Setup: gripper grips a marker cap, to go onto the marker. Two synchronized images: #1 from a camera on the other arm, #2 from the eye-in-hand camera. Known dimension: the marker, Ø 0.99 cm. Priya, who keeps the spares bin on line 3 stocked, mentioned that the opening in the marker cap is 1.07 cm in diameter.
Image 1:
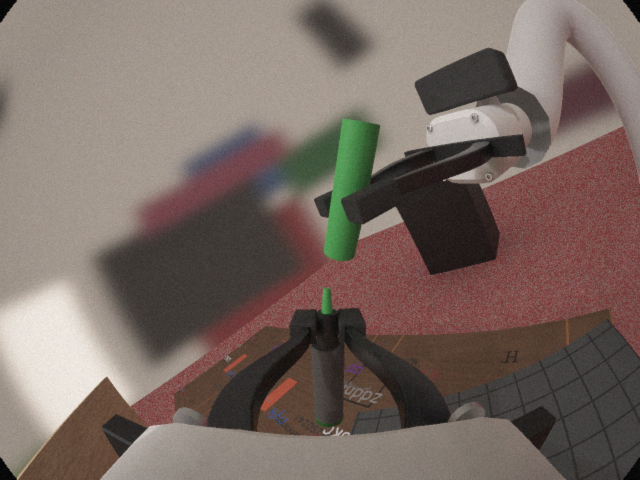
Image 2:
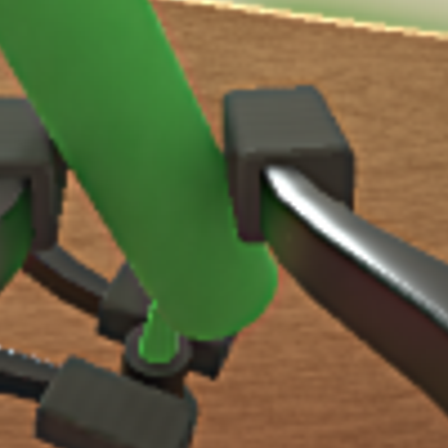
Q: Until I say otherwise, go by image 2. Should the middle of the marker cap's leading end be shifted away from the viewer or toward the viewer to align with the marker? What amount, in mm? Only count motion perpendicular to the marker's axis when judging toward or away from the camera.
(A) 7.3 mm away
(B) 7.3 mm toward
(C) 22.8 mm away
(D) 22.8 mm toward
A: A

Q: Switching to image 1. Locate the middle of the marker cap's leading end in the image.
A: x=339, y=252

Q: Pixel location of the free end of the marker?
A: x=326, y=288

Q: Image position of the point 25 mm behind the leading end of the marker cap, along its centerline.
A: x=349, y=198

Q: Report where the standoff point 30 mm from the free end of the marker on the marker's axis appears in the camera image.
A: x=325, y=215

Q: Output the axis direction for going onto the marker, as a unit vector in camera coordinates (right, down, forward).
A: [0.03, 1.00, 0.08]

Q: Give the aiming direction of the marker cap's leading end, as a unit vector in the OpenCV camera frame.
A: [-0.12, 0.88, 0.47]

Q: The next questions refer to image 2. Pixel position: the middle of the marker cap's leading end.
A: x=218, y=290

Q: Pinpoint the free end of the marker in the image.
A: x=165, y=303

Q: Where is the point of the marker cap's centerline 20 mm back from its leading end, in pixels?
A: x=157, y=178

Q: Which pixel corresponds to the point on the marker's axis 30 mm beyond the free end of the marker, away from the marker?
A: x=191, y=139

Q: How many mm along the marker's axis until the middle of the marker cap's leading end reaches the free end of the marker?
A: 13.9 mm

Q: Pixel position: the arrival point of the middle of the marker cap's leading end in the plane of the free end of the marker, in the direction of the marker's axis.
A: x=203, y=356

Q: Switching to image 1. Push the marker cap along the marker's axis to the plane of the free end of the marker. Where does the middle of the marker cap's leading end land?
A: x=339, y=283

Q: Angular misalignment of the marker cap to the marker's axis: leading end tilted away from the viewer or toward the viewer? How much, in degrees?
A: 23.5 degrees away

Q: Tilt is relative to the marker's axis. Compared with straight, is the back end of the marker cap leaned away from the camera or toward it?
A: Toward the camera

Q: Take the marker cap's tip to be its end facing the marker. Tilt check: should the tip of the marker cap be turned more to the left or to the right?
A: right

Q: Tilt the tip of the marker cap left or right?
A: Right
